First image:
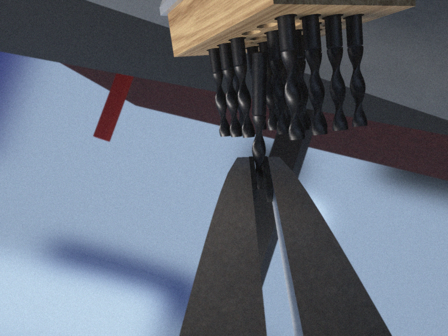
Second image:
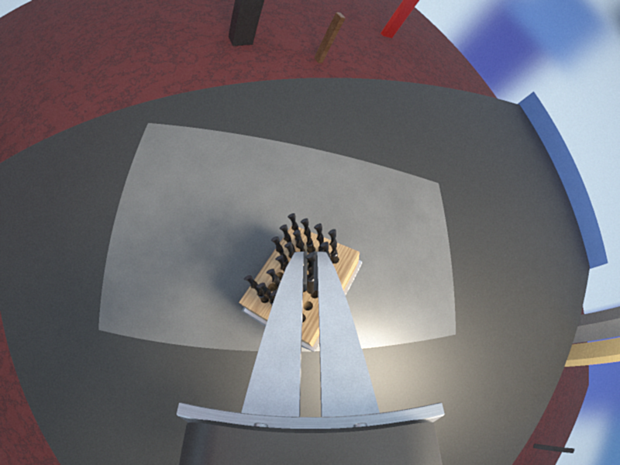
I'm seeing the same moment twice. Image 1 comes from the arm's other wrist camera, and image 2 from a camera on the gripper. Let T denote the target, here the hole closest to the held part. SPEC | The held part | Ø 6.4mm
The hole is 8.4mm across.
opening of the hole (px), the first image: (251,32)
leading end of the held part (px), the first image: (259,52)
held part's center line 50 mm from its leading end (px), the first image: (258,165)
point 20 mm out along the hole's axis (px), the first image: (256,79)
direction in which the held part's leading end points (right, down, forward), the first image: [-0.01, -0.98, -0.18]
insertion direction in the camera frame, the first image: [-0.13, -0.97, -0.18]
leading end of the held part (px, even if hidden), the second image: (310,290)
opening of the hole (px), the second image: (315,293)
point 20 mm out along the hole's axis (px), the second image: (312,285)
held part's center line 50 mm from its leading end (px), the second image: (310,263)
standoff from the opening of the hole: 9 mm
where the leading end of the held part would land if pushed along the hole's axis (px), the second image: (311,294)
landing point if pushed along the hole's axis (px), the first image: (257,31)

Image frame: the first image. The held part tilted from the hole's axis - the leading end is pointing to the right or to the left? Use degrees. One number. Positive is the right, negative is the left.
6.8

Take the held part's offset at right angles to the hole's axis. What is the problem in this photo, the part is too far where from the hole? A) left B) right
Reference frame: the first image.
B

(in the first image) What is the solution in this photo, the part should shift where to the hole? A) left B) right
A

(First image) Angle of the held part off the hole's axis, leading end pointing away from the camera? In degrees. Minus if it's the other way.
0.9
